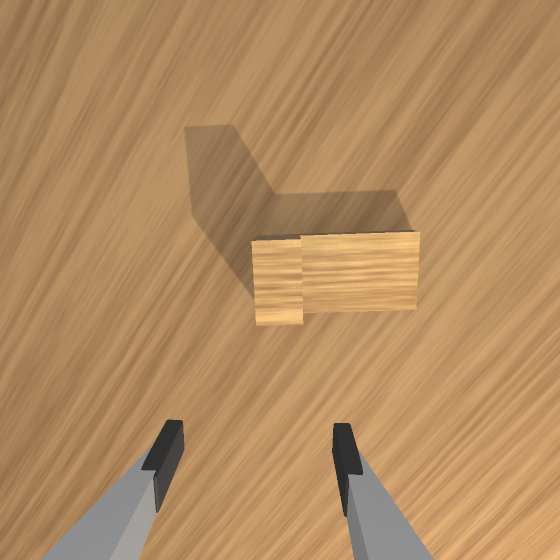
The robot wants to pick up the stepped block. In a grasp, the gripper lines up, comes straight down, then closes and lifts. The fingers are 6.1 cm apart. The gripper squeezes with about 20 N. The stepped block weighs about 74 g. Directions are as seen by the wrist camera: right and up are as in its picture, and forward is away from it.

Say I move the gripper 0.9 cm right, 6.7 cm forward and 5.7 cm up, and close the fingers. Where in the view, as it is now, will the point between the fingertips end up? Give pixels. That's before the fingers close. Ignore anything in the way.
(280, 292)

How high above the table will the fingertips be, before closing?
4.2 cm

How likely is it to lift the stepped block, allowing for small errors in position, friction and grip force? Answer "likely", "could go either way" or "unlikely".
unlikely

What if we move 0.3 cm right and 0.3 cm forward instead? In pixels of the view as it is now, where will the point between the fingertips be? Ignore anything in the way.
(265, 432)

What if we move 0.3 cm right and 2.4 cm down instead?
(264, 494)
